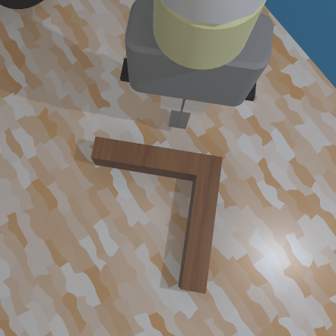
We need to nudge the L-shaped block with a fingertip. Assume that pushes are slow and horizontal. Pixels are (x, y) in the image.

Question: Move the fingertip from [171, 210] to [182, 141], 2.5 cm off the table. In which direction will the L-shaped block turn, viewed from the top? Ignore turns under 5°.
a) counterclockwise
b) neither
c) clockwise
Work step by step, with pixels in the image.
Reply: In the image, it goes mostly up.
The center of mass is at [175, 192].
The push's line passes through the center of mass.
Pushing up, through the center of mass, slides it with almost no turn.
Answer: b
